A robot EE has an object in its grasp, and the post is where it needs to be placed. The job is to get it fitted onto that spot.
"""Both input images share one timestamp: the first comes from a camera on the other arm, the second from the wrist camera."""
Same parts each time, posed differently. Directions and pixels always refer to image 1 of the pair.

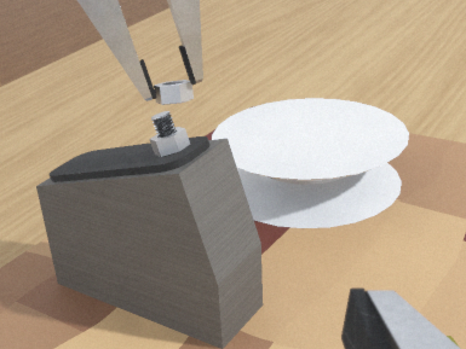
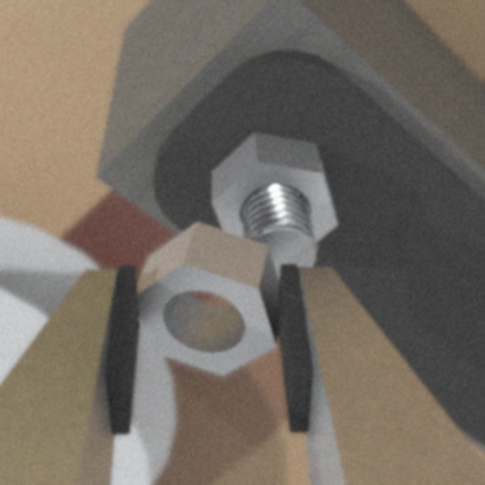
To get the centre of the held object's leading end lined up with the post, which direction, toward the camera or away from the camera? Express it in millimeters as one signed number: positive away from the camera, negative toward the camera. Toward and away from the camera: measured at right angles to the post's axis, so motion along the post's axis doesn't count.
-0.3

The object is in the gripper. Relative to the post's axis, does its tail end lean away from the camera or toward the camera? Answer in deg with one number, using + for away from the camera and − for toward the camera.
1.4

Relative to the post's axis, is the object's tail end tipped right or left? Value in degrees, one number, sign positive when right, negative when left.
12.0

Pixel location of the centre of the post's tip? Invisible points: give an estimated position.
(160, 114)

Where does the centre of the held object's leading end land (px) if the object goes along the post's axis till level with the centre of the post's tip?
(177, 108)

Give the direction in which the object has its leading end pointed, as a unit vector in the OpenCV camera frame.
[0.13, 0.94, 0.32]

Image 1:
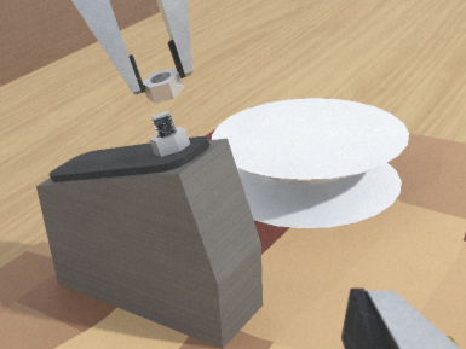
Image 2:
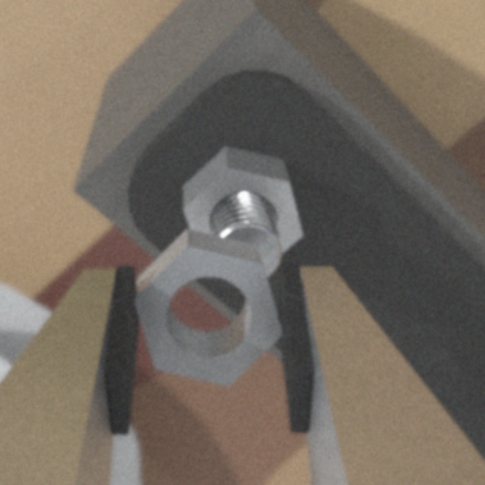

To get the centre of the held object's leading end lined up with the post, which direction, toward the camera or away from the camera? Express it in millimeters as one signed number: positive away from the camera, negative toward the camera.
-0.9

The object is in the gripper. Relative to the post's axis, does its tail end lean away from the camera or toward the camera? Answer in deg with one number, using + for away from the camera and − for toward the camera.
-13.8

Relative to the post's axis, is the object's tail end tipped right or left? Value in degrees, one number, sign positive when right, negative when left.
0.0

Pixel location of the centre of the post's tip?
(160, 114)

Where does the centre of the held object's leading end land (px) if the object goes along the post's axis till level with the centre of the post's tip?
(171, 110)

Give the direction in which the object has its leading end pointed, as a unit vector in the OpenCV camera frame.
[0.31, 0.77, 0.55]

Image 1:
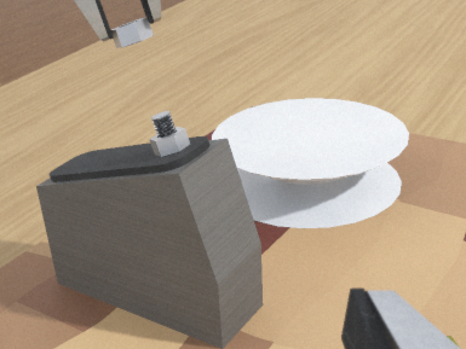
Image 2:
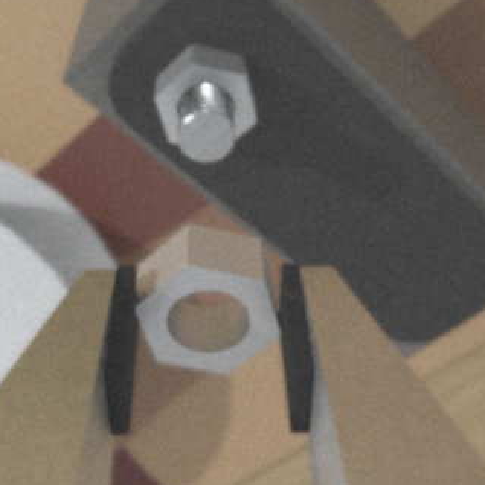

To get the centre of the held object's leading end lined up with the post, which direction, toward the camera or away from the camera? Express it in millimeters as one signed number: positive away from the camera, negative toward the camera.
0.0

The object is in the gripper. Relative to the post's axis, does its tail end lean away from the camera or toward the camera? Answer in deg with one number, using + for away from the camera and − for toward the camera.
0.0

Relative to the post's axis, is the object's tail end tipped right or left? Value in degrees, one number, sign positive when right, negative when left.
0.0

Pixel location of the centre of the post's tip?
(160, 114)

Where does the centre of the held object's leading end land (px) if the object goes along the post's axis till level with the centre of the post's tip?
(160, 114)

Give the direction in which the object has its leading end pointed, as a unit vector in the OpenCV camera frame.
[0.33, 0.88, 0.34]

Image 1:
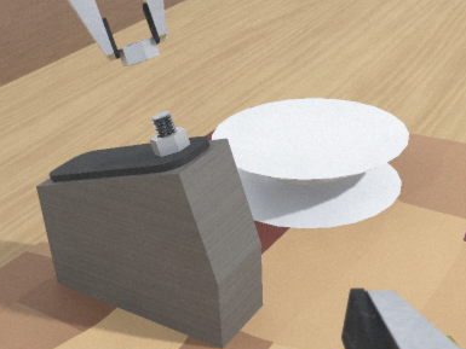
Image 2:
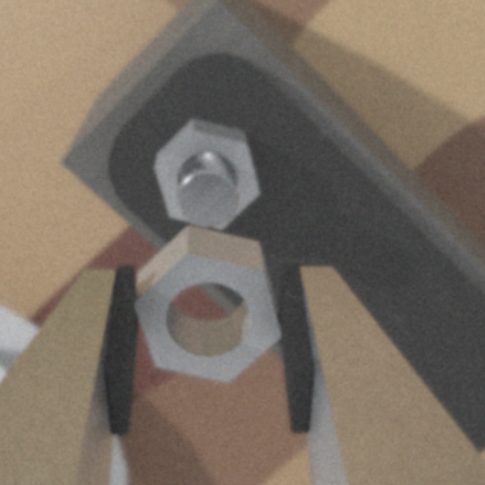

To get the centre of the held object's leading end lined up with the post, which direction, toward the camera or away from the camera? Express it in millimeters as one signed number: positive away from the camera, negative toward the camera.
-2.1

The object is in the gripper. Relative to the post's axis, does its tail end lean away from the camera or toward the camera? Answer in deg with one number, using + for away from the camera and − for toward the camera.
2.8

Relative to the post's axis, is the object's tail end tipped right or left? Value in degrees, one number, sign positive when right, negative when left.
-0.2

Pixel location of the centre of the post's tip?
(160, 114)

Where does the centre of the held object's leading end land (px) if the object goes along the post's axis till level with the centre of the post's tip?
(160, 113)

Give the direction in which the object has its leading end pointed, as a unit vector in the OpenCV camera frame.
[0.34, 0.90, 0.29]

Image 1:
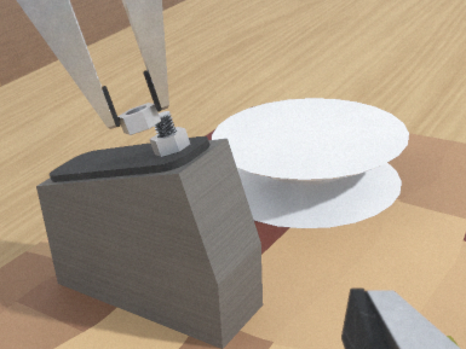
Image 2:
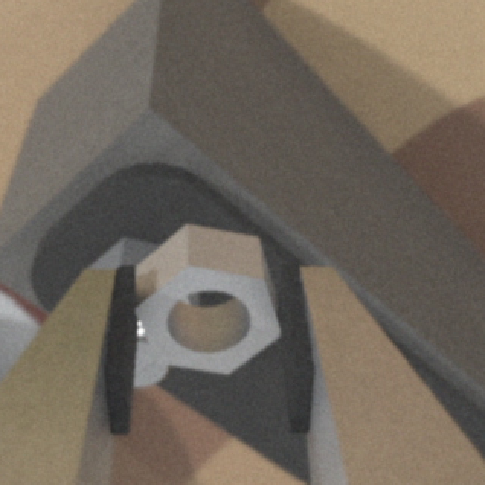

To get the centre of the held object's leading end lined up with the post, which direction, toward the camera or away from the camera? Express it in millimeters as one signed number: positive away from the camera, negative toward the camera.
13.2

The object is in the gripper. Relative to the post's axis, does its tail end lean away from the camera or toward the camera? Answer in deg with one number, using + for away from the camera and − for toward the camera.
0.0

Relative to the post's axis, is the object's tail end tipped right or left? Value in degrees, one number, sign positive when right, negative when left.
-1.5

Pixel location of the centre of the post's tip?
(160, 114)

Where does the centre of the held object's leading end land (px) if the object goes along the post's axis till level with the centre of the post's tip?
(142, 128)

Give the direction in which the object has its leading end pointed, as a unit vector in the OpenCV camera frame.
[0.36, 0.87, 0.34]

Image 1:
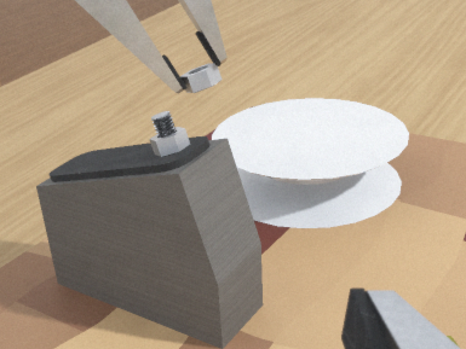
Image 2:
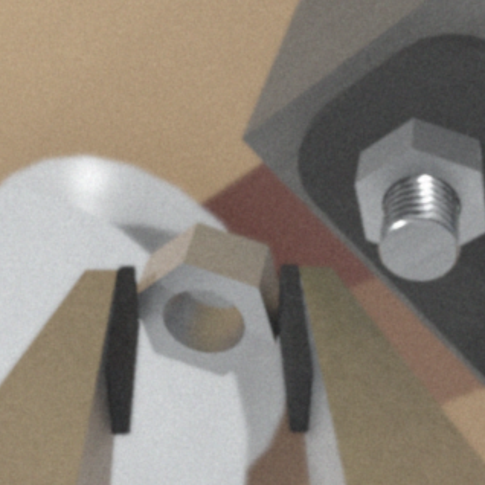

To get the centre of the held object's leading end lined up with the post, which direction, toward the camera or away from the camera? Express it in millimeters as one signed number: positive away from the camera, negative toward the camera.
-5.8

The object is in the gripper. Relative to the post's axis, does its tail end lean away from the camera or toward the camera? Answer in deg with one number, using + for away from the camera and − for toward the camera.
-0.2

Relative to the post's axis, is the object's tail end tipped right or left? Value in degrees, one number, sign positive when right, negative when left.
-2.1

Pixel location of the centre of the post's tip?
(160, 114)

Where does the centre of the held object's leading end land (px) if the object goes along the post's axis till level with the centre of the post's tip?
(206, 95)

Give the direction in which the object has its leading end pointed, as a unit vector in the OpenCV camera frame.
[0.37, 0.87, 0.34]
